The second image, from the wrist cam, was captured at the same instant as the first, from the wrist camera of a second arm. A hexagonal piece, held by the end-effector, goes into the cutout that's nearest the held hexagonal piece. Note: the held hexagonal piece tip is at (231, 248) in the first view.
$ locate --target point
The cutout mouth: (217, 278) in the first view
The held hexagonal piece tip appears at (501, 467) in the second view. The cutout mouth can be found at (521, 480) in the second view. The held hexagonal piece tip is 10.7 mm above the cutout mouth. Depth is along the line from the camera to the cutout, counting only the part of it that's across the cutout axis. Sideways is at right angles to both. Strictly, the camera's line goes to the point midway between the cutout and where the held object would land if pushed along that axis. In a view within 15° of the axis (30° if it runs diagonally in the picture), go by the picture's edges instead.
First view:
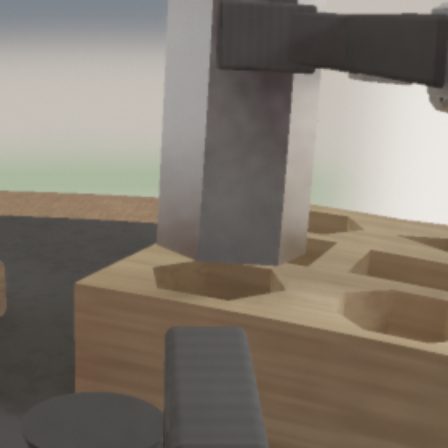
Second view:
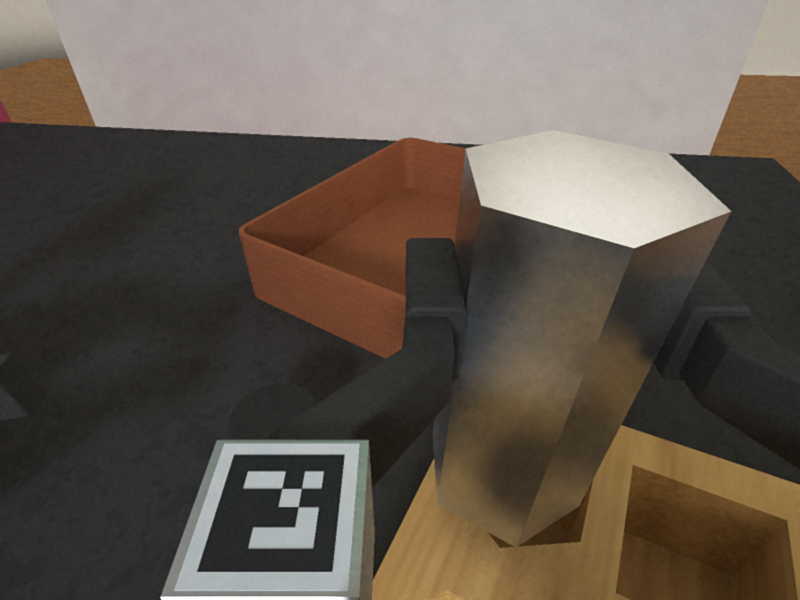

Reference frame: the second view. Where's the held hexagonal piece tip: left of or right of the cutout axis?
Left
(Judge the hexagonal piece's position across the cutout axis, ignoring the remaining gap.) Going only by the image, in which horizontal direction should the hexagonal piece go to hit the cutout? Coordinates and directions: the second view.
Rightward
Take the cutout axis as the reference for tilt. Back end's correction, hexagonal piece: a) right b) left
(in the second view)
b
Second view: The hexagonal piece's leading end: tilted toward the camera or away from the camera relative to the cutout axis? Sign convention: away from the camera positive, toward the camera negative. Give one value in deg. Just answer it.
0
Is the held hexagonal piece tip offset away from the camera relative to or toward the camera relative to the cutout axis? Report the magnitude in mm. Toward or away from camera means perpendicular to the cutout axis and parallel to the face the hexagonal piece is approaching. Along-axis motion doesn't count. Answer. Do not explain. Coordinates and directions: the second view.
Toward, 5.2 mm
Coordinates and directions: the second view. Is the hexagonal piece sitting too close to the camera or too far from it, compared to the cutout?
Too close
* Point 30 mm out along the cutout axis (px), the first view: (222, 175)
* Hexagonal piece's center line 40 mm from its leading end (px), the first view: (241, 103)
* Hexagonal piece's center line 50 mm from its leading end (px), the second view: (541, 329)
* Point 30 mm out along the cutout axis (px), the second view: (538, 412)
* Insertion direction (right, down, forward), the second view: [0.02, 0.79, 0.61]
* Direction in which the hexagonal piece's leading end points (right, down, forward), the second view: [-0.03, 0.78, 0.63]
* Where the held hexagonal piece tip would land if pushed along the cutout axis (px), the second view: (497, 489)
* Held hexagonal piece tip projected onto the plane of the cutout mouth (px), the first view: (229, 286)
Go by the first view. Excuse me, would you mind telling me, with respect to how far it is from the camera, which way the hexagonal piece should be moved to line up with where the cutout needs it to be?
Farther from the camera
